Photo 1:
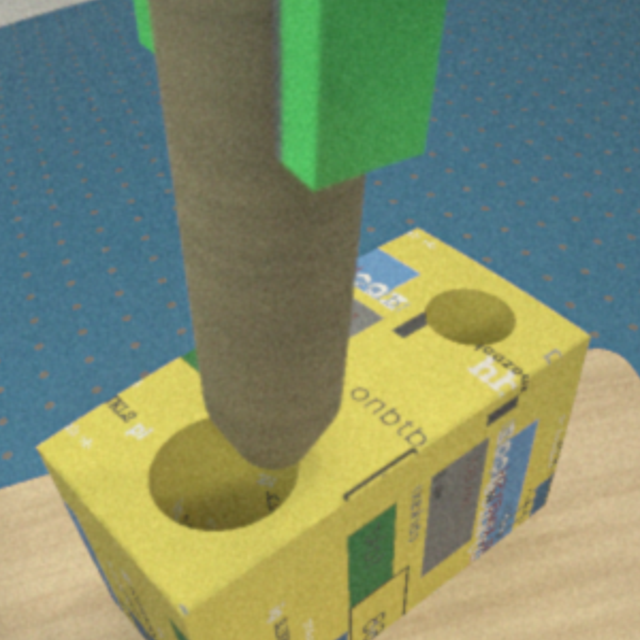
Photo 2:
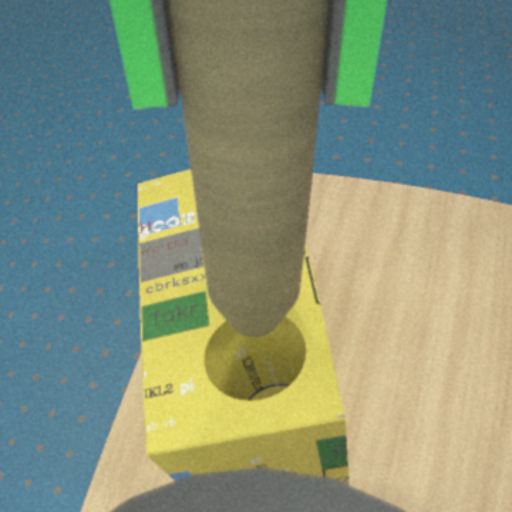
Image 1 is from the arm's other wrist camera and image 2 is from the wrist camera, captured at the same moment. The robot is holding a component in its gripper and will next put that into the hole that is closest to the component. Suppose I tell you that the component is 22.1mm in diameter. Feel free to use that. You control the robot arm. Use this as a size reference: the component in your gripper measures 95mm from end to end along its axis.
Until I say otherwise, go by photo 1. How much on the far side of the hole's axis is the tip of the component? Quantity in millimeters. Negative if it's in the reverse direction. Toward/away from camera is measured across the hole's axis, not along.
3
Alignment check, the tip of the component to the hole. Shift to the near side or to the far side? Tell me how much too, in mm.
Near side, 3 mm
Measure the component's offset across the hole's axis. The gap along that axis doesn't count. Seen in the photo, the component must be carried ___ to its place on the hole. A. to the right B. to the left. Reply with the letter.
B
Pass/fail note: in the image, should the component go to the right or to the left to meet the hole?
To the left
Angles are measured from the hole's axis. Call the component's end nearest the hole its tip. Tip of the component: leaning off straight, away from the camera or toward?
Away
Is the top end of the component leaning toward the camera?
Yes
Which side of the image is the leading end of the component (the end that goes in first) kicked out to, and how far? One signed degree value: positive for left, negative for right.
4°
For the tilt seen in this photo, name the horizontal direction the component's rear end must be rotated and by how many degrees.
Left, 4°
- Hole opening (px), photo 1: (222, 469)
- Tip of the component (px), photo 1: (273, 436)
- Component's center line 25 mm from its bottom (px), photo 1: (272, 344)
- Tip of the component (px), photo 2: (254, 315)
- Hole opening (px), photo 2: (254, 353)
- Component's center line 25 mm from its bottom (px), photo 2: (253, 253)
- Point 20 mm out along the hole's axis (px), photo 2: (237, 310)
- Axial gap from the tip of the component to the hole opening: 2 mm
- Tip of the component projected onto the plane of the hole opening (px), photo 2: (255, 319)
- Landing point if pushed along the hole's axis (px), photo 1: (274, 445)
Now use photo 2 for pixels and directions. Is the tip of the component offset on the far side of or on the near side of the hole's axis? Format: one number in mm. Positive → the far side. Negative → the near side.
10
